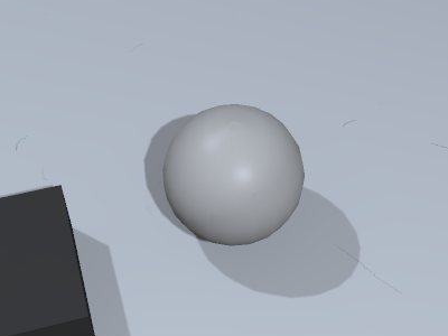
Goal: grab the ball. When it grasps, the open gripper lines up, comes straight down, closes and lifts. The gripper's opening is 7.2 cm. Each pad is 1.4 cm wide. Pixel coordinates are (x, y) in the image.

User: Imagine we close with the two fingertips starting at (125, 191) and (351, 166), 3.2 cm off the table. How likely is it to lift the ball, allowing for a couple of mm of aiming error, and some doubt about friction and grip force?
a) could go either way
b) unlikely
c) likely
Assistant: a
